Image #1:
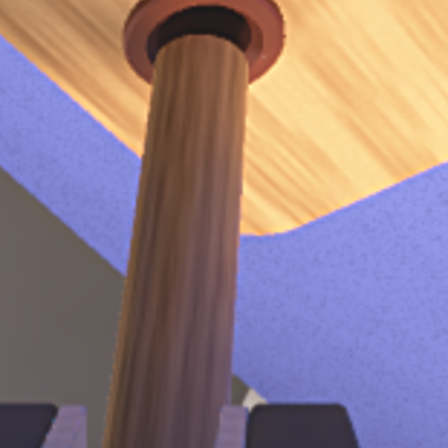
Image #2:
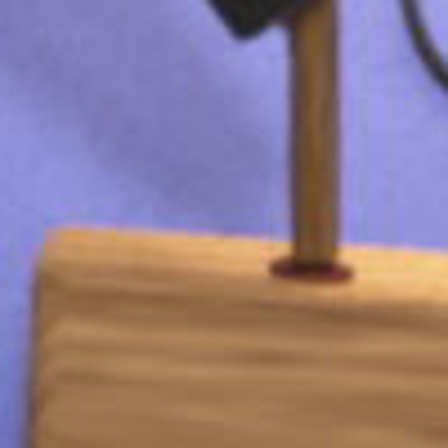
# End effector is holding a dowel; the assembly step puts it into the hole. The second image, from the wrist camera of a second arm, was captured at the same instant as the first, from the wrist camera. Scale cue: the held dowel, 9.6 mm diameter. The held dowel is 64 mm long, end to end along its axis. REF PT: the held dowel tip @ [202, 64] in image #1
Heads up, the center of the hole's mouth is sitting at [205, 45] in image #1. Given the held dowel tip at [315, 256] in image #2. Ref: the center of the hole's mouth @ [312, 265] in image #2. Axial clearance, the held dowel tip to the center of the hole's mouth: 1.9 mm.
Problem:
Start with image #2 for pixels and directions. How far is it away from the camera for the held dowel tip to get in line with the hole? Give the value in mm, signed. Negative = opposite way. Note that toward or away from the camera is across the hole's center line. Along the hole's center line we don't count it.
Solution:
0.7
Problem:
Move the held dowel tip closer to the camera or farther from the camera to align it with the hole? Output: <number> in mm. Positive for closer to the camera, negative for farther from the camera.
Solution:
-0.7
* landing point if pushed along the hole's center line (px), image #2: [314, 265]
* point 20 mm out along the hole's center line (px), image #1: [217, 210]
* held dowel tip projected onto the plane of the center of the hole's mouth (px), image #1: [201, 50]
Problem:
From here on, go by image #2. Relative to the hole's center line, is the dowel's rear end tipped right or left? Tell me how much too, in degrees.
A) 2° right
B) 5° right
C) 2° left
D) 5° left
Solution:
D
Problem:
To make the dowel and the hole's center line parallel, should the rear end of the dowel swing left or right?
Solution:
right
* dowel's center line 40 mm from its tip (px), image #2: [313, 47]
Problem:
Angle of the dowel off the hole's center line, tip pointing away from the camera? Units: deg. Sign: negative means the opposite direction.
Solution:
5
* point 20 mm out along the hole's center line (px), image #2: [321, 161]
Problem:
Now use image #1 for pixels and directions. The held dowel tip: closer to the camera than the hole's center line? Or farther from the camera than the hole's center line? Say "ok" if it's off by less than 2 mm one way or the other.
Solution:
ok
